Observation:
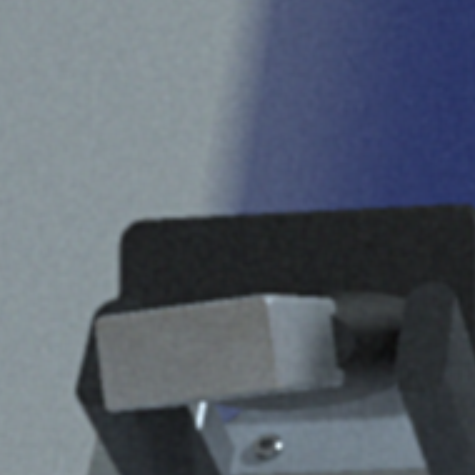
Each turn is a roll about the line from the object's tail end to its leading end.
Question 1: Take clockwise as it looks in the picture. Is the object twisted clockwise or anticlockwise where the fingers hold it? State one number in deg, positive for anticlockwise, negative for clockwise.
+4.8
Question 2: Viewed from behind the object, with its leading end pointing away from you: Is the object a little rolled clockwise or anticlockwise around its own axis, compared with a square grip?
clockwise
